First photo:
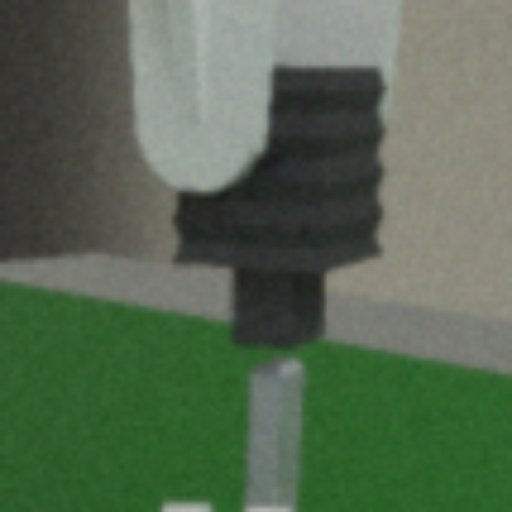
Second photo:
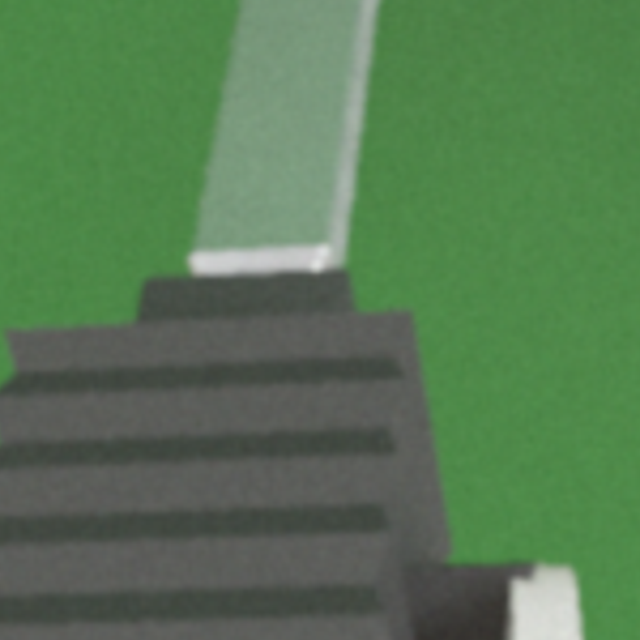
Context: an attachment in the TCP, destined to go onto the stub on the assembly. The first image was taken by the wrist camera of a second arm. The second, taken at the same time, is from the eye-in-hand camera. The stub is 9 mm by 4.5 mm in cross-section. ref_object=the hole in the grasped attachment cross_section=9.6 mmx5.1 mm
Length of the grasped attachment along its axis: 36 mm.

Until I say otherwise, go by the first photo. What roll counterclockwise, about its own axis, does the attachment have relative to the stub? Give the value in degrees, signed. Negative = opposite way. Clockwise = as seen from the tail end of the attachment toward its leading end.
-1
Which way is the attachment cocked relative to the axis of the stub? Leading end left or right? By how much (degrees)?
2 degrees right
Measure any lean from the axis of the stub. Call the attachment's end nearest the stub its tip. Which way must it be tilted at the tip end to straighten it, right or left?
left
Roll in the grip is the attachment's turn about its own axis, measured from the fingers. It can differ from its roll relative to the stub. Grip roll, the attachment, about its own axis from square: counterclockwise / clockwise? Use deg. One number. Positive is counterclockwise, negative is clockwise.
+9
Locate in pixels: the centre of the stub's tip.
[278, 361]
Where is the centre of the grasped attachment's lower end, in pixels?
[279, 340]
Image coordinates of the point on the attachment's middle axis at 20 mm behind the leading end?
[281, 188]
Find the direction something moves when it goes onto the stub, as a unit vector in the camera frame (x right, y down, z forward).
[-0.05, 0.97, 0.23]
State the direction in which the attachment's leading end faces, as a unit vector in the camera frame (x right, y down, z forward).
[-0.02, 0.98, 0.22]
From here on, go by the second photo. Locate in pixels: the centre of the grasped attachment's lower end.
[256, 318]
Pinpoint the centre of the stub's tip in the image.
[262, 289]
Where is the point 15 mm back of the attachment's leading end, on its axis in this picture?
[229, 496]
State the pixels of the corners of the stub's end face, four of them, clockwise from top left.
[197, 273], [318, 265], [327, 305], [207, 312]
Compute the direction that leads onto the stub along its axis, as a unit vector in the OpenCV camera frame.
[0.08, -0.71, 0.70]
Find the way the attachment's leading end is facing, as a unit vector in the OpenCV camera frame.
[0.08, -0.74, 0.67]
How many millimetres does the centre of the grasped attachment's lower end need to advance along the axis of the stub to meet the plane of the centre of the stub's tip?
2.8 mm
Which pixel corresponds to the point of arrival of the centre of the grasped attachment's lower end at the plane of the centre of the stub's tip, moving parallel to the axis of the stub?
[260, 288]
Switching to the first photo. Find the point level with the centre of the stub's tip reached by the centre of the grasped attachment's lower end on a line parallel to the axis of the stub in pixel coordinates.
[278, 361]
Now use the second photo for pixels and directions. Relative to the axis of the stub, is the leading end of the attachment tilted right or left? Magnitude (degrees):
0 degrees
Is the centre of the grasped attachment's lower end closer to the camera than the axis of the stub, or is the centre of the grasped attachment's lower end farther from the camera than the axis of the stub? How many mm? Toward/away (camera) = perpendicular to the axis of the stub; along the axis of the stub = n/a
0.0 mm
